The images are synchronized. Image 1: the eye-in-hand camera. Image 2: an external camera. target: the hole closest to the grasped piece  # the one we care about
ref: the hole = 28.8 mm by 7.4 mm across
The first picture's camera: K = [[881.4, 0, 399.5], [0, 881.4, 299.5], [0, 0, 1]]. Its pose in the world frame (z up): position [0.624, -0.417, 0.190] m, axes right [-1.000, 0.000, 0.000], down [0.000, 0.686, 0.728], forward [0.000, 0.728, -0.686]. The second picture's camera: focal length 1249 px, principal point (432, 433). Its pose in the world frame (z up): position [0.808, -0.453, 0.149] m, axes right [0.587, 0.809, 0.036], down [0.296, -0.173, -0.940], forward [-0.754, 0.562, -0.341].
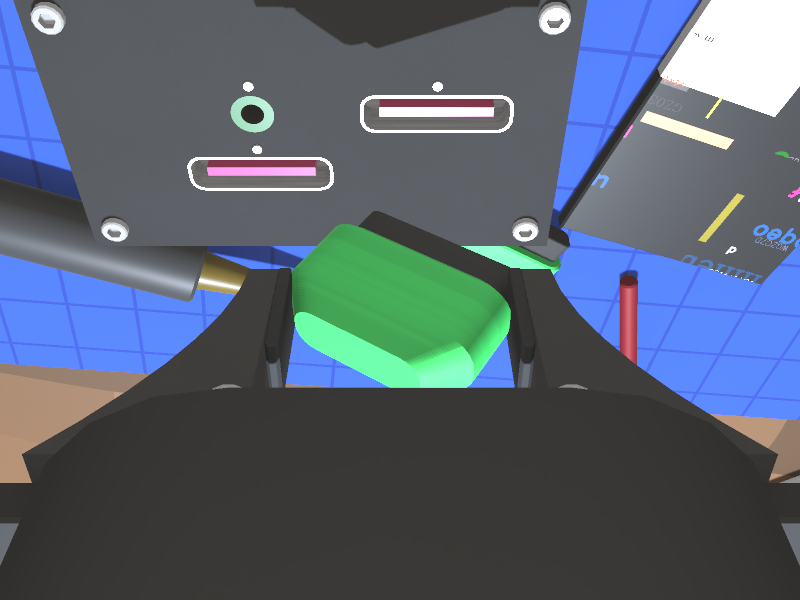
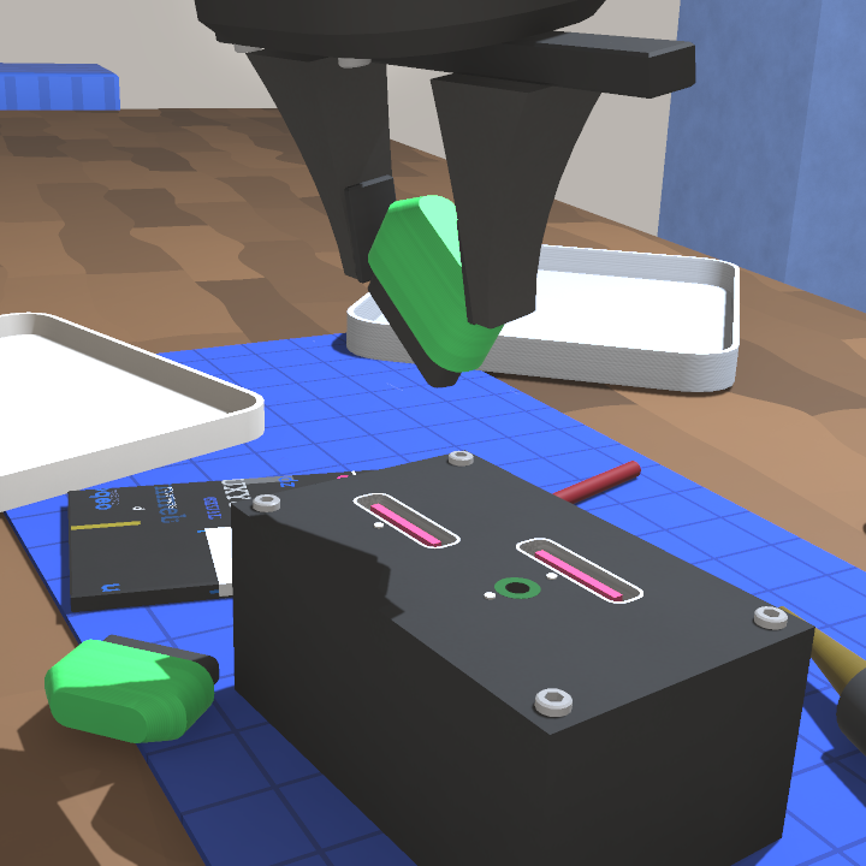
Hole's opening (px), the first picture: (436, 114)
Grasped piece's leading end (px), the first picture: (442, 252)
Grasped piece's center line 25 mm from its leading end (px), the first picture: (357, 351)
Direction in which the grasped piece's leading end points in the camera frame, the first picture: [0.54, -0.62, 0.57]
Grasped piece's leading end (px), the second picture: (410, 334)
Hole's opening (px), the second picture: (405, 519)
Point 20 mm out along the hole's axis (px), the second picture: (407, 427)
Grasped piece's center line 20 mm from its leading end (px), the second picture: (448, 259)
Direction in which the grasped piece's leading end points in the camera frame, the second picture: [-0.36, 0.64, 0.68]
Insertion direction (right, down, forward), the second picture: [-0.04, 0.94, 0.34]
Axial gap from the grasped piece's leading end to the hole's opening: 39 mm
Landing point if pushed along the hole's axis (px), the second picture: (404, 520)
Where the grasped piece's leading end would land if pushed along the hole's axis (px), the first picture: (435, 113)
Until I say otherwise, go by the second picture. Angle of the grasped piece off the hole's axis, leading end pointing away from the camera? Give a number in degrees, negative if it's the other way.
27
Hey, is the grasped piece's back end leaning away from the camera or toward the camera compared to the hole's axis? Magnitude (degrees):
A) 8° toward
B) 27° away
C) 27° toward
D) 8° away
C
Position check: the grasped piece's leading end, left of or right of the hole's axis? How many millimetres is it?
0 mm
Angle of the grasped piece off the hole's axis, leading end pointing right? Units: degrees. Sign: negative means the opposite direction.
-19
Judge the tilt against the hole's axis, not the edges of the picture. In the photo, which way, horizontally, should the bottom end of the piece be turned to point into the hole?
Right
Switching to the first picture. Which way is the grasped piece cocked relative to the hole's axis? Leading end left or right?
Right
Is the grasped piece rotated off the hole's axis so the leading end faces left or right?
Right
